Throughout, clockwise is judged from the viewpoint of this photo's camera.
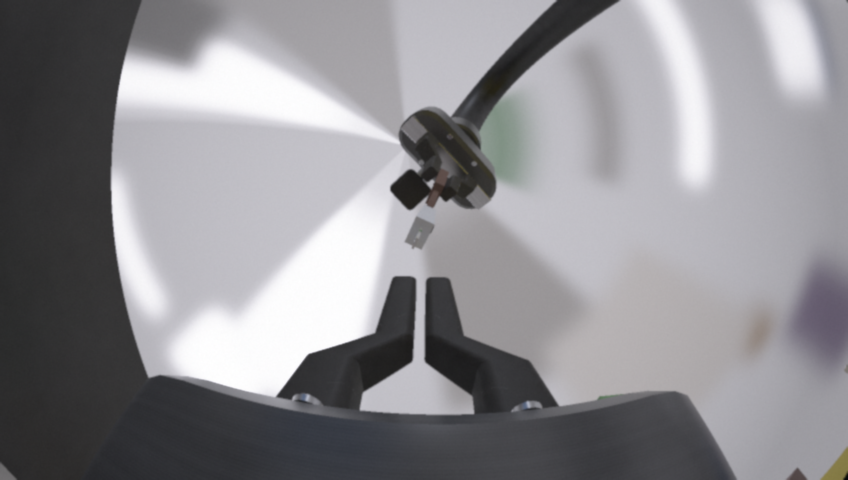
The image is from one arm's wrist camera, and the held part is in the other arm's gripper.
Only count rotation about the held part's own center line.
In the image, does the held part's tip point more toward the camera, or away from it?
toward
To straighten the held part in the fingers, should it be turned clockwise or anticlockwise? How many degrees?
23° clockwise
